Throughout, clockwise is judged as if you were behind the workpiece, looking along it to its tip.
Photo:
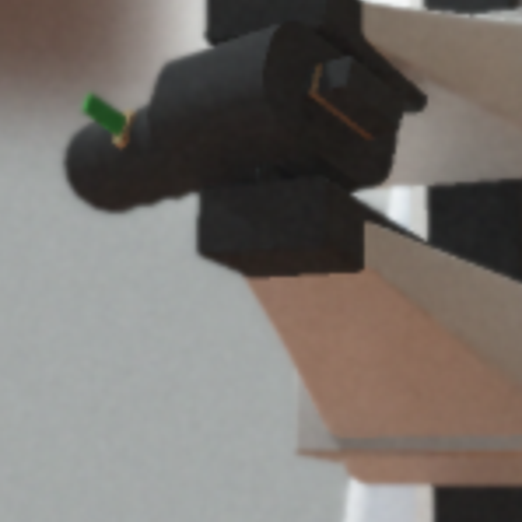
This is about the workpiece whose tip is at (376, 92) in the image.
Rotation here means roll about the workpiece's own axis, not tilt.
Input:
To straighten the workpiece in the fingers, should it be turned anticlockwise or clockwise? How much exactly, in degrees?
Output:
Clockwise, 17.1°
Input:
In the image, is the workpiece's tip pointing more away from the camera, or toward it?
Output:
Toward
